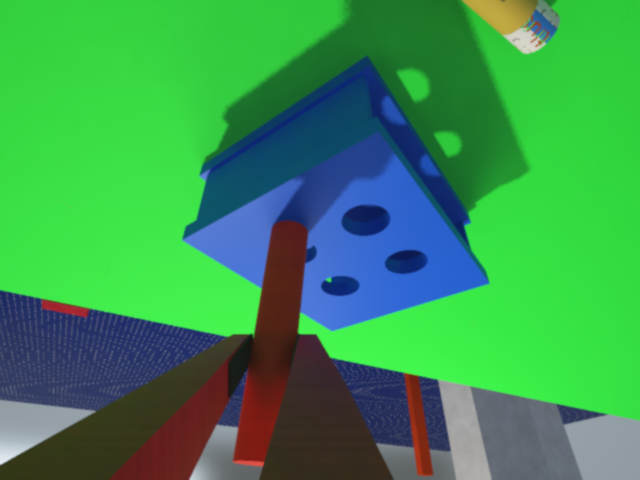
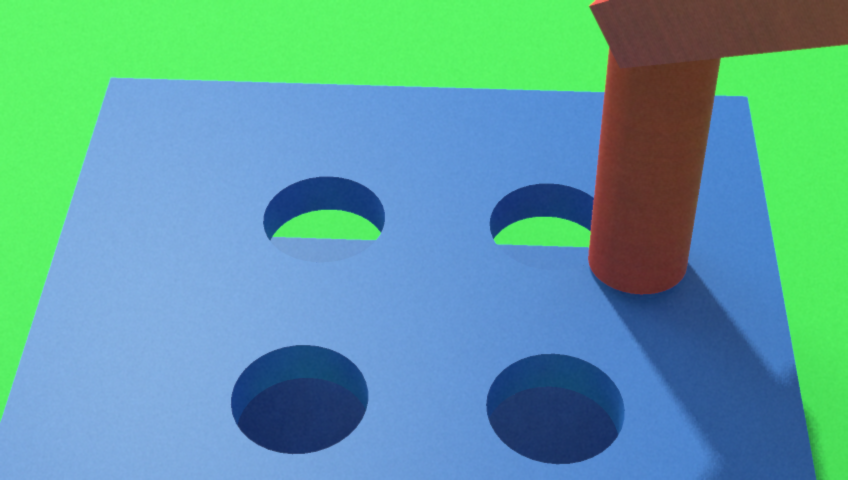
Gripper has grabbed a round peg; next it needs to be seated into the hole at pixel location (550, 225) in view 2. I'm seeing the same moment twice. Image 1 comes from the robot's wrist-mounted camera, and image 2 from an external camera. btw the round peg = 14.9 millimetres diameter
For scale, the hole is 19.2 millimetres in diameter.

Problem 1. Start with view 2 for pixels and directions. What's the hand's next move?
Swing the round peg's back end 4.8° toward the camera, pivoting on its tip. Move the round peg 13.8 mm left and 6.1 mm away from the camera. Then guide it straight in.
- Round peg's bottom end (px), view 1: (289, 231)
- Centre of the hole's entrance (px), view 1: (295, 252)
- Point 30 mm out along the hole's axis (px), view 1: (292, 314)
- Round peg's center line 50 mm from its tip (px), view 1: (273, 354)
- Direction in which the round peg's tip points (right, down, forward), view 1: [0.07, -0.82, 0.56]
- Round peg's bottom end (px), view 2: (637, 260)
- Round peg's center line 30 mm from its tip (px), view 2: (658, 97)
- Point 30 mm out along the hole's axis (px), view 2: (564, 75)
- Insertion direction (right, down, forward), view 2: [0.00, 0.70, 0.72]
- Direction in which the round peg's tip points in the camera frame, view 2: [0.00, 0.76, 0.65]
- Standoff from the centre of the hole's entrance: 0.8 mm
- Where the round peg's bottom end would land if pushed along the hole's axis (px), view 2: (636, 264)
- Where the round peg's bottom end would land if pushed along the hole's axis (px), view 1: (289, 230)
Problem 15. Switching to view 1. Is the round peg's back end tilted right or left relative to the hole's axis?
Left
